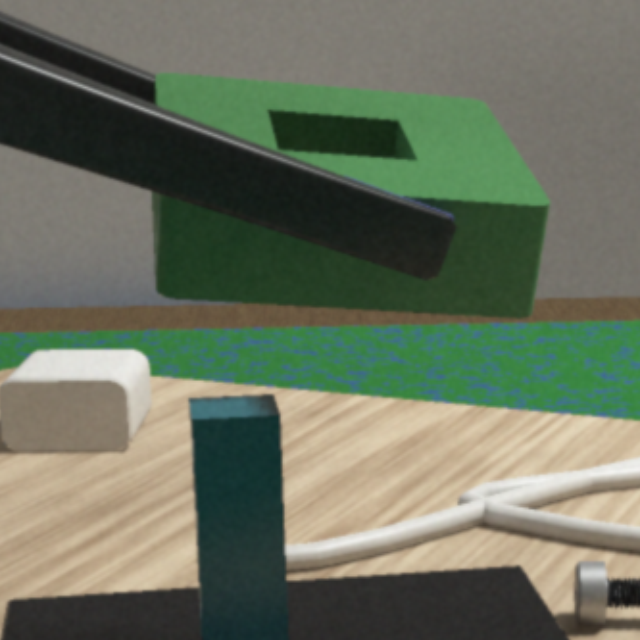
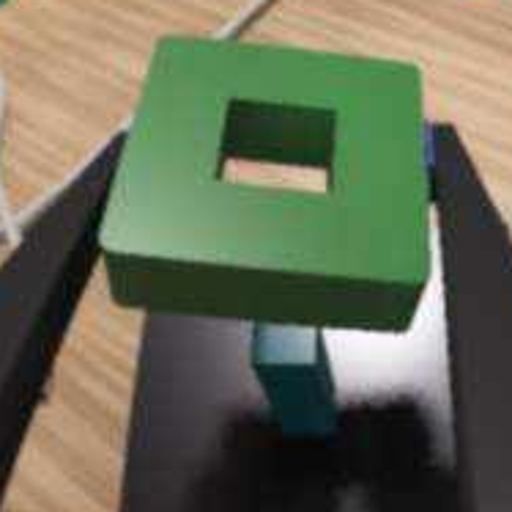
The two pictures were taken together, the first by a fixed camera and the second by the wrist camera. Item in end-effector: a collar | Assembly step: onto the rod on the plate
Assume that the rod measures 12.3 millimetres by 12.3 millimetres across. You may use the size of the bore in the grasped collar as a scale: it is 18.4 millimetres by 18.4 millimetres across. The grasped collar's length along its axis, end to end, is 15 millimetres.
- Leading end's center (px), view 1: [330, 242]
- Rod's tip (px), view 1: [233, 406]
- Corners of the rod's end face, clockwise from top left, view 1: [188, 397], [273, 393], [280, 414], [191, 419]
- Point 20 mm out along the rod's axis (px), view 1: [227, 266]
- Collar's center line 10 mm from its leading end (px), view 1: [337, 173]
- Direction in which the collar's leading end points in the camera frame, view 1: [-0.13, 0.87, 0.47]
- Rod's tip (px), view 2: [283, 334]
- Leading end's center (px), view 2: [272, 203]
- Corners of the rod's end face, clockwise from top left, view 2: [254, 305], [316, 305], [314, 363], [249, 363]
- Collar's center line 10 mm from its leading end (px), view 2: [275, 165]
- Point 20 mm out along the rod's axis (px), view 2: [266, 284]
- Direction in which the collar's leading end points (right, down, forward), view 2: [-0.20, 0.66, 0.73]
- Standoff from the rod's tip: 23 mm
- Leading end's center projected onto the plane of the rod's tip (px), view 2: [289, 268]
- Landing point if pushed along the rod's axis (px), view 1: [334, 401]
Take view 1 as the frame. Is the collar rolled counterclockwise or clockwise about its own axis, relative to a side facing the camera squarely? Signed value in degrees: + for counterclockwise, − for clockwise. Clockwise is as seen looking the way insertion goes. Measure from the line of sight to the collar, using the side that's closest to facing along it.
+8
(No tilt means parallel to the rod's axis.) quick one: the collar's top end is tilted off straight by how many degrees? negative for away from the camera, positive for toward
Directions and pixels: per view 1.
+11°
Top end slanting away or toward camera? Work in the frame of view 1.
toward
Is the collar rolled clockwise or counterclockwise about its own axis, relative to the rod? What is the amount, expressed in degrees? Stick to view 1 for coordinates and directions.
0°
